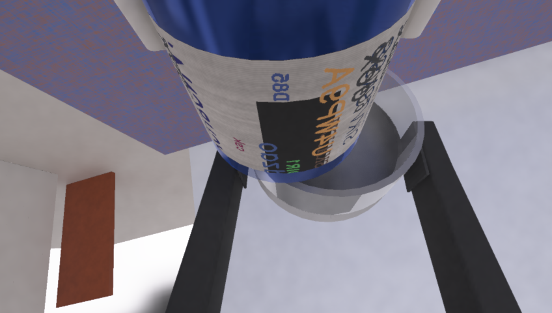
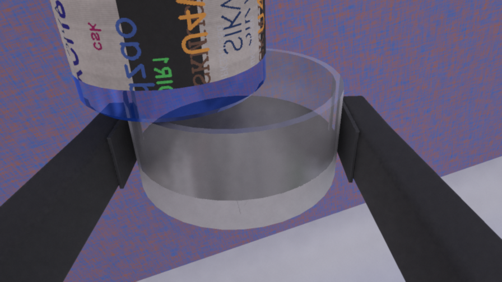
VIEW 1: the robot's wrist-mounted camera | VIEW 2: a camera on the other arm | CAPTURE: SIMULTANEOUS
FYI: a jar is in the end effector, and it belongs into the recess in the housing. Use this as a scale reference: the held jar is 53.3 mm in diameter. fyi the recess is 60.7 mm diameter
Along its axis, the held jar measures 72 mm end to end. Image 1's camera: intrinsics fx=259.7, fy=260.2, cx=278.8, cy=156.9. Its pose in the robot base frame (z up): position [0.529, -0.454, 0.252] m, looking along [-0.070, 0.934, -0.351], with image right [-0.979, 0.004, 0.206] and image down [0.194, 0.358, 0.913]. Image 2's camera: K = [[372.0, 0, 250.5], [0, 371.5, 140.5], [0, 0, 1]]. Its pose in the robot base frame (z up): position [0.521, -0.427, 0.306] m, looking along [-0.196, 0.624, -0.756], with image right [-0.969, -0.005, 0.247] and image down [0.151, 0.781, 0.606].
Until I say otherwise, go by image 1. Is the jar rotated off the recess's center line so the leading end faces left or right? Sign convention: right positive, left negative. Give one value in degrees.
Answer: +0.6
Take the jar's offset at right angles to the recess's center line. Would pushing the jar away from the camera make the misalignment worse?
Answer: No
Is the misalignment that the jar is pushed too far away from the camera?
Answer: No
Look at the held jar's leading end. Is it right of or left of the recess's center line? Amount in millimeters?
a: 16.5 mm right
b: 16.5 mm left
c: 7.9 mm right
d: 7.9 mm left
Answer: b
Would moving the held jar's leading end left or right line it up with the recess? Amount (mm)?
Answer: Right, 16.5 mm
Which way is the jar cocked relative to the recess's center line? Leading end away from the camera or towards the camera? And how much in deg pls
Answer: Towards, 0.1°
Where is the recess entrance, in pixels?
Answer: (331,111)
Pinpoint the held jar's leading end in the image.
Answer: (284,116)
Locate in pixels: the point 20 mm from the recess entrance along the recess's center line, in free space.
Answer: (340,69)
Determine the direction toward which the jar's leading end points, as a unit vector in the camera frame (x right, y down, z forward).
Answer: [0.04, 0.48, 0.88]
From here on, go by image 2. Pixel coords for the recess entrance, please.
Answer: (234,80)
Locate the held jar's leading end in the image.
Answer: (176,82)
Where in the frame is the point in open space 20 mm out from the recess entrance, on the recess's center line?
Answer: (230,11)
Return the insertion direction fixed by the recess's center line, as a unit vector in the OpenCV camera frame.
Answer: [0.03, 0.85, 0.52]
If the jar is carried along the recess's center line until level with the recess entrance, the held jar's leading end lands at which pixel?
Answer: (176,85)
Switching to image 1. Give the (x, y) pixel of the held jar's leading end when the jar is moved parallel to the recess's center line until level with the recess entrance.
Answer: (284,118)
